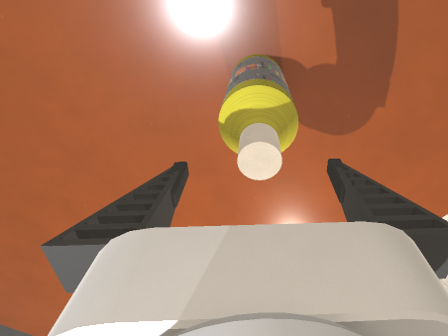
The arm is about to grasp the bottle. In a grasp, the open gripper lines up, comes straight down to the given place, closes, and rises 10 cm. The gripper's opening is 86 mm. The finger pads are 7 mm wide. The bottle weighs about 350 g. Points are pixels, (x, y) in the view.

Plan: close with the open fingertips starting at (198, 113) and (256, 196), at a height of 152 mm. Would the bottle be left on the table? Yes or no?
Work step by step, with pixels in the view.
Way in: clear.
Between the pads: nothing. They close 7 mm to the side of it.
Answer: Yes
